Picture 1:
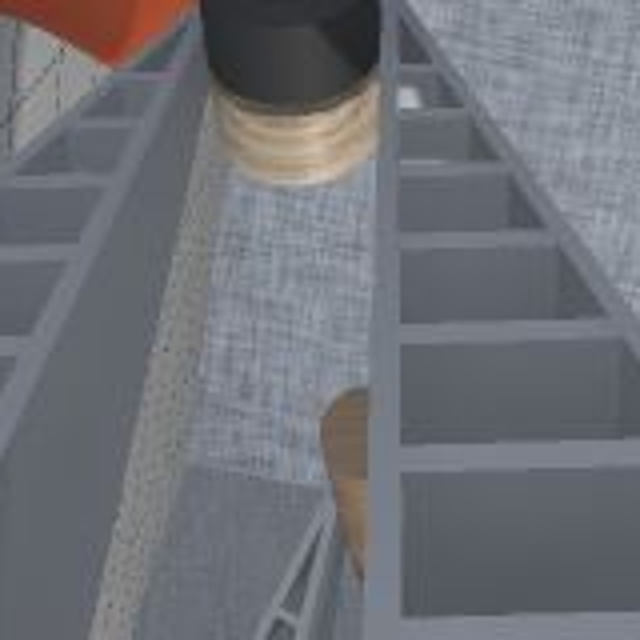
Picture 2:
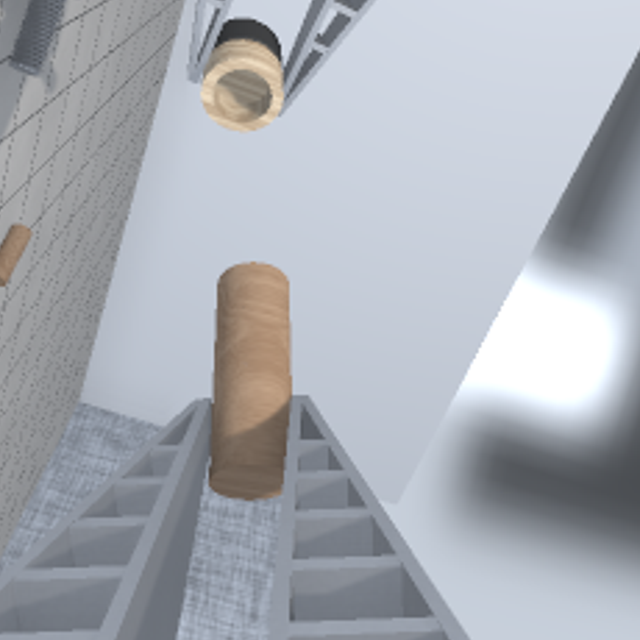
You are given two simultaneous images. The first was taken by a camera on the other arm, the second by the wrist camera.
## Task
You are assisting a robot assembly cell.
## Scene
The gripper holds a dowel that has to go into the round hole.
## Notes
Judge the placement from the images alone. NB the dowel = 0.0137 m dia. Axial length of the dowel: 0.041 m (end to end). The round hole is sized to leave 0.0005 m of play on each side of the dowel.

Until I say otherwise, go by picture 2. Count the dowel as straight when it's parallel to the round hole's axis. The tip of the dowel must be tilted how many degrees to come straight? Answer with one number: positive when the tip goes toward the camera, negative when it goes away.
-9°

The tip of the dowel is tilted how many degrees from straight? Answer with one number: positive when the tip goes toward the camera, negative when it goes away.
+9°

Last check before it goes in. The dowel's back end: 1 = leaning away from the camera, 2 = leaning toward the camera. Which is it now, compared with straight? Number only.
1

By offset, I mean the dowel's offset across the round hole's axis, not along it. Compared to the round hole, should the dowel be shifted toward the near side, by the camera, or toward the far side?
Toward the near side, 4.3 mm.

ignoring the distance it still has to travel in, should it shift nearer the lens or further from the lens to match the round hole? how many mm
nearer the lens, 4.3 mm

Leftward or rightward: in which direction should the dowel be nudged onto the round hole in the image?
Leftward

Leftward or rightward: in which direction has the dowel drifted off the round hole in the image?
Rightward
